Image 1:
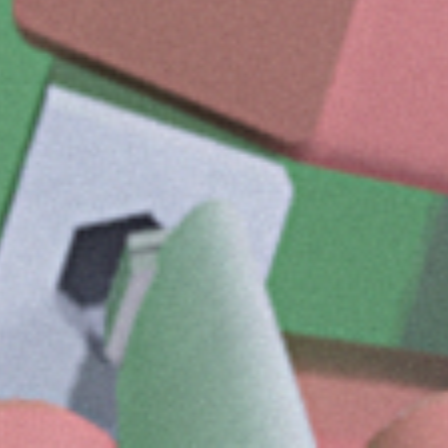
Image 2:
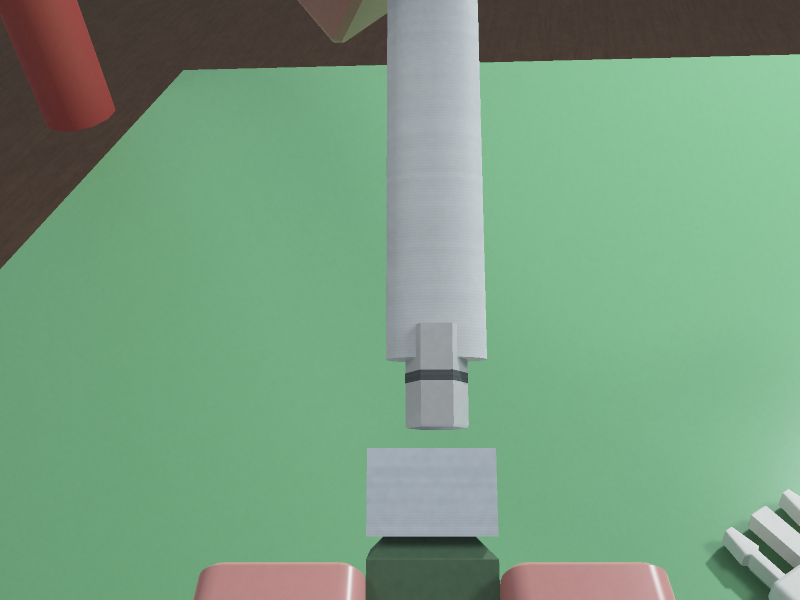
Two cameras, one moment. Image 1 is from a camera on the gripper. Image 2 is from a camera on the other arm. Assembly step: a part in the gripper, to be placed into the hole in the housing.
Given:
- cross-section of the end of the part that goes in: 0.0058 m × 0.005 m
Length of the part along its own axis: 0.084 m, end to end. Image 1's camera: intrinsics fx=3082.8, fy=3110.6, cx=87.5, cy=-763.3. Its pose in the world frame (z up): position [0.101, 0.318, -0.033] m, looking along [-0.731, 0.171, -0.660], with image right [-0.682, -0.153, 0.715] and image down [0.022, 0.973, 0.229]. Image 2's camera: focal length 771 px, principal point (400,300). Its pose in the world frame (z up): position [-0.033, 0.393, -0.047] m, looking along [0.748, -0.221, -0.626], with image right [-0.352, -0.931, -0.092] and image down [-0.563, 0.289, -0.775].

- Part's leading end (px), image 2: (437,428)
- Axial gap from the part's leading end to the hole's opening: 2 mm
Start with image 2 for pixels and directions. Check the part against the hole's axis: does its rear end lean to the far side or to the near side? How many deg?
0°
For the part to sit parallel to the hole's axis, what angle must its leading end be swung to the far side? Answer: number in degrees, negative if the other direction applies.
0
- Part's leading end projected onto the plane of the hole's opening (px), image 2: (437,449)
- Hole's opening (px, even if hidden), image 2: (429,450)
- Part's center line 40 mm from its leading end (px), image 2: (432,34)
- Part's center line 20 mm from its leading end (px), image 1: (193,398)
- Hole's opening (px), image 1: (125,286)
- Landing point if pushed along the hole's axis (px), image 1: (176,285)
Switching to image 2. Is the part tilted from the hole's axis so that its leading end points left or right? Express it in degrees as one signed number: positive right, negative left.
0
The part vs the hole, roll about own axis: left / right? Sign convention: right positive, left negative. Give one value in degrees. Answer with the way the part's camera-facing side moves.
-2
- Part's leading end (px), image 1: (177,294)
